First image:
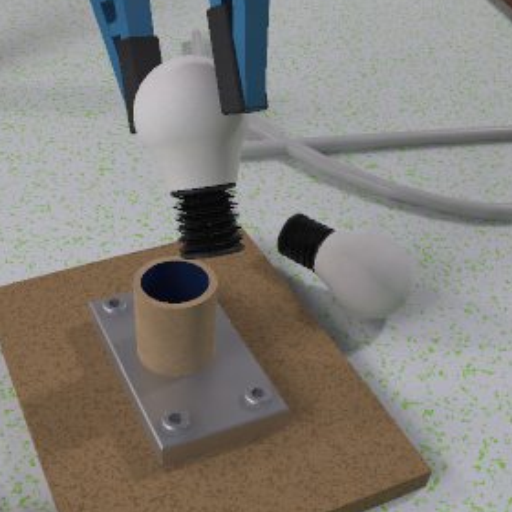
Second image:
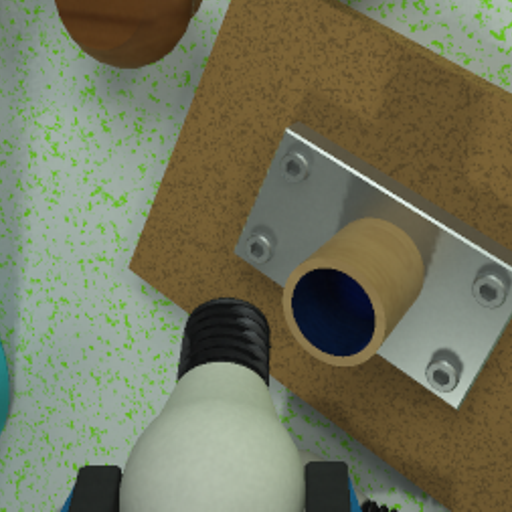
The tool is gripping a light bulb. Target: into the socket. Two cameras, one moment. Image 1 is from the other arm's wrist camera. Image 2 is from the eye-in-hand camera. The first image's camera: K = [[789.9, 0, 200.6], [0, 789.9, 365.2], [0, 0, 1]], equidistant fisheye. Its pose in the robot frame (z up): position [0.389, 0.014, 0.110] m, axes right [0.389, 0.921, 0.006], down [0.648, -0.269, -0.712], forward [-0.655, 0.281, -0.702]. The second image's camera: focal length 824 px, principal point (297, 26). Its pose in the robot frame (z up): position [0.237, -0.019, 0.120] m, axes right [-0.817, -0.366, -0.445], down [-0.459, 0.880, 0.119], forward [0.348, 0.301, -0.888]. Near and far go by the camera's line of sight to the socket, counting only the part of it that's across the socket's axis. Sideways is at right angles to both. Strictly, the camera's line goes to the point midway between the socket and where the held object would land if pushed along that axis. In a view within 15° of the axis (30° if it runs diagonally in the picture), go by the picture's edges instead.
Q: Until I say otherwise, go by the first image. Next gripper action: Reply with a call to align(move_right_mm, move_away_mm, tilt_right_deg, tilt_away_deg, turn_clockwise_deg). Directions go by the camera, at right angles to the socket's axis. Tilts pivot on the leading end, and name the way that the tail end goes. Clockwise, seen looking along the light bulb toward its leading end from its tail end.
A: align(-8.1, 8.9, 8, -30, 0)
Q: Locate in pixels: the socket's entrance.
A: (175, 281)
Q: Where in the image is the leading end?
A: (212, 253)
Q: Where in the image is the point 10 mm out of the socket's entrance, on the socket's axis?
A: (174, 245)
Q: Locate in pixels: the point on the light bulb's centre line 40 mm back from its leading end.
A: (184, 60)
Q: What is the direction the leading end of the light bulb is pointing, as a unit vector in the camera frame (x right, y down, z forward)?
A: [0.14, 0.96, 0.25]
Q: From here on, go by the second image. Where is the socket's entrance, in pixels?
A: (332, 312)
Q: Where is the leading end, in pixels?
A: (227, 329)
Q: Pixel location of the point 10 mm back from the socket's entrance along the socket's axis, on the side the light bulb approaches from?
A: (306, 339)
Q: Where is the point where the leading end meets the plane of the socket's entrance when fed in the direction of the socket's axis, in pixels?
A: (269, 292)
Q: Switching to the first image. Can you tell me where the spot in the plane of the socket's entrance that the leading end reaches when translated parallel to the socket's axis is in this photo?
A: (211, 306)
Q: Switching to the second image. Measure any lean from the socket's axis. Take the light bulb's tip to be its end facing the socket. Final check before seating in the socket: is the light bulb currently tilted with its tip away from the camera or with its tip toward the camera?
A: It is tilted with its tip 7° away from the camera.
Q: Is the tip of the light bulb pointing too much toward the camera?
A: No
